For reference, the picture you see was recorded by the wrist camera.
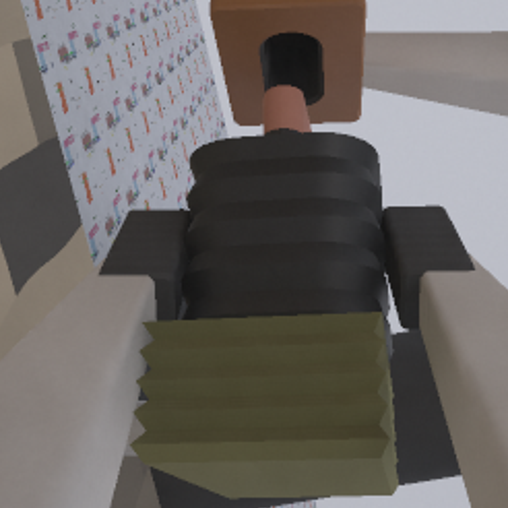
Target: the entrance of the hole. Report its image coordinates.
(293, 72)
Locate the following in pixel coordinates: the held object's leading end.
(289, 114)
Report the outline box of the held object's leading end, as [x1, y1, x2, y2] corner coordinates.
[265, 85, 311, 139]
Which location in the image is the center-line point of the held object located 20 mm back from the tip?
(289, 249)
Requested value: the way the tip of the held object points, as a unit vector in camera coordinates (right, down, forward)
[-0.01, -0.85, 0.53]
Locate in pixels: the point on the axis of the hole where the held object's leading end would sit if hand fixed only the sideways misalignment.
(293, 102)
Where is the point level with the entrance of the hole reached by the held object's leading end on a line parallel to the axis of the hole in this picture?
(289, 84)
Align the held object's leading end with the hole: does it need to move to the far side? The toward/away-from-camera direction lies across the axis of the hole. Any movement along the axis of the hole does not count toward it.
No
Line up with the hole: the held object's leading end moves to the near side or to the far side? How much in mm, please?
3.3 mm to the near side
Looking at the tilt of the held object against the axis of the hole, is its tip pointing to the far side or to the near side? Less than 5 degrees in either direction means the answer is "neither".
neither
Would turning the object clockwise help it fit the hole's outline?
Yes.
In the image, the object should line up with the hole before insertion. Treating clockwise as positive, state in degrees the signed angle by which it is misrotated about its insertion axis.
-5°
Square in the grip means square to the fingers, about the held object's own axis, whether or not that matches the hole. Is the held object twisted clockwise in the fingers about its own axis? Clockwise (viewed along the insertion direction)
No
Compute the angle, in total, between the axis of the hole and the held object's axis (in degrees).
0
